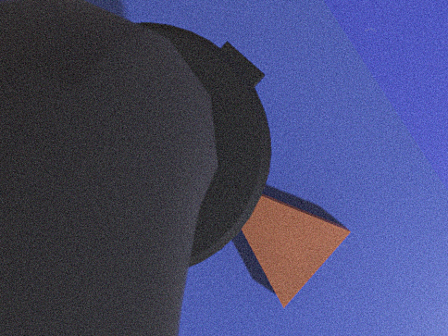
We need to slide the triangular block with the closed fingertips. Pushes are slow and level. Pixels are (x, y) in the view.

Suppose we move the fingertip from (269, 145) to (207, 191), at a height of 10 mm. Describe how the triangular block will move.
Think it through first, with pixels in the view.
In the view, it goes mostly left.
The center of mass is at (282, 236).
The push's line passes above the center of mass.
Pushing left, above the center of mass, turns it counterclockwise.
Answer: It slides, and turns counterclockwise by about 25° (seen from above).
